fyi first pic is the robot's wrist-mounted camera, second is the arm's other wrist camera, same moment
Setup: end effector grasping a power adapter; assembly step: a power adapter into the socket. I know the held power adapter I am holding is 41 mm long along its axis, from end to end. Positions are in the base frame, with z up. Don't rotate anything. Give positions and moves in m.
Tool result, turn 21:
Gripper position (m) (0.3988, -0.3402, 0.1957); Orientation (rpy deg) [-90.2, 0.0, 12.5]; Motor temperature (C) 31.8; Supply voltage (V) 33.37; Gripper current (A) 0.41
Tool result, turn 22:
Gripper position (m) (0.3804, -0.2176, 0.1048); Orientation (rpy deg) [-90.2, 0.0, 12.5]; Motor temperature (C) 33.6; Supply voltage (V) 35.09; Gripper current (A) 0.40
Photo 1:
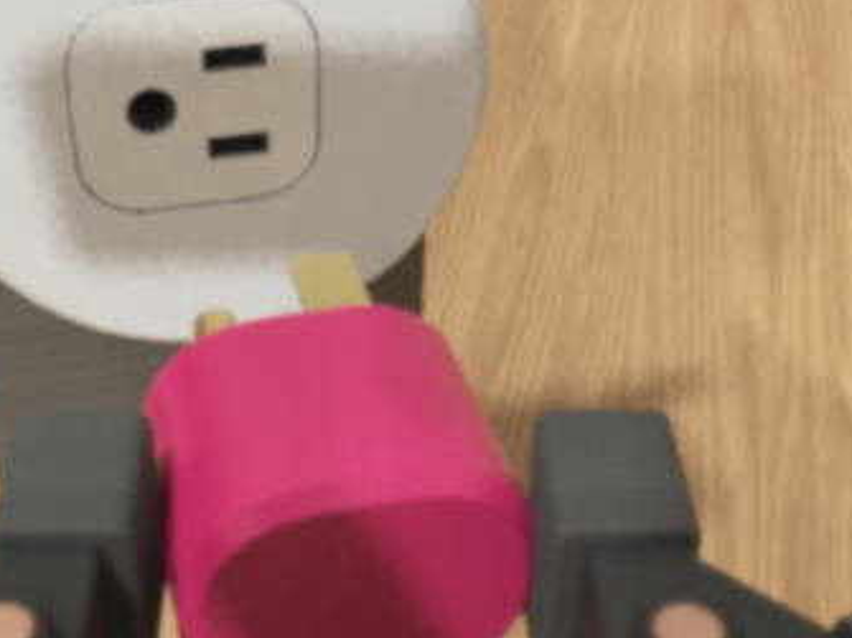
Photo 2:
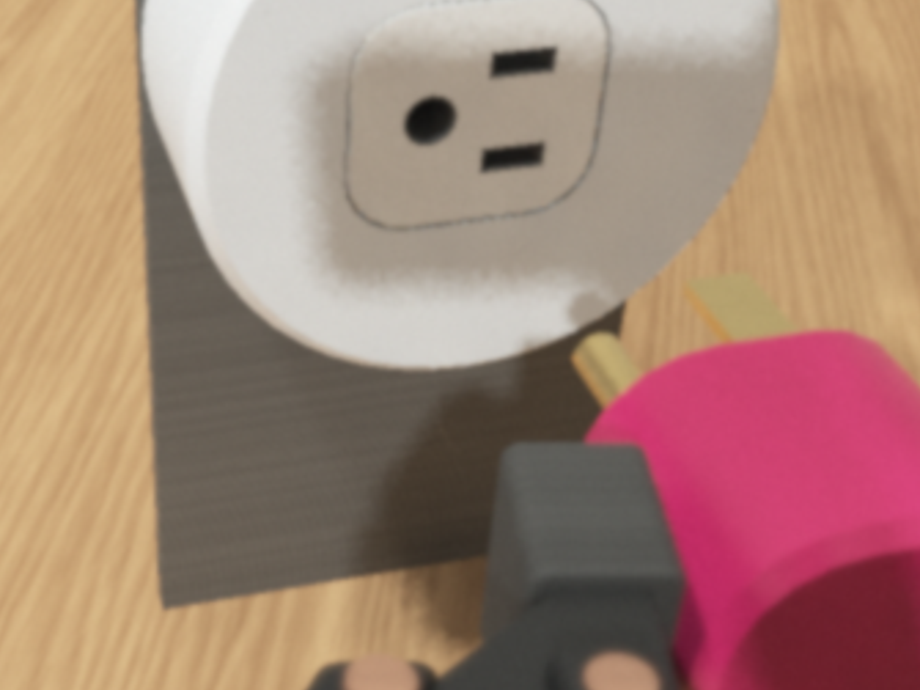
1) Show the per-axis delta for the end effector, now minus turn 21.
(-0.0184, 0.1226, -0.0909)
